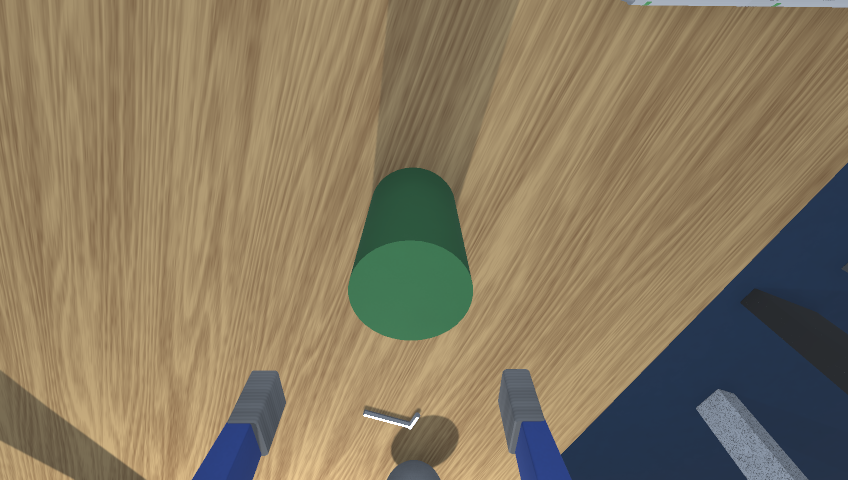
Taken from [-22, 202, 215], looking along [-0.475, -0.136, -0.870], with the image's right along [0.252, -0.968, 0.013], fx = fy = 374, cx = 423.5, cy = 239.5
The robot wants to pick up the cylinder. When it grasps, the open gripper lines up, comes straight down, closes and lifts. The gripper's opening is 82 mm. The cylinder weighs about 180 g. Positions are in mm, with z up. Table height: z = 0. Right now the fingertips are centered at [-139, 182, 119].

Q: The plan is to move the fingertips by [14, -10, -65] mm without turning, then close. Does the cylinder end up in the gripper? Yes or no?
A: Yes

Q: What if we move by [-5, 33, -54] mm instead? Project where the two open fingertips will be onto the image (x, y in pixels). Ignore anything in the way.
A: [248, 292] and [413, 291]

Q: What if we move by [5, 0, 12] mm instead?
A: [272, 407] and [511, 405]

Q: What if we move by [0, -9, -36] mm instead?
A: [327, 325] and [503, 325]

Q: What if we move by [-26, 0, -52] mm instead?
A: [310, 336] and [464, 336]

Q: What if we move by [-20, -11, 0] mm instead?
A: [308, 423] and [509, 421]

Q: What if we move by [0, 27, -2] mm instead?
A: [211, 370] and [431, 369]

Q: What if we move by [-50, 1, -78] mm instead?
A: [315, 334] and [446, 334]
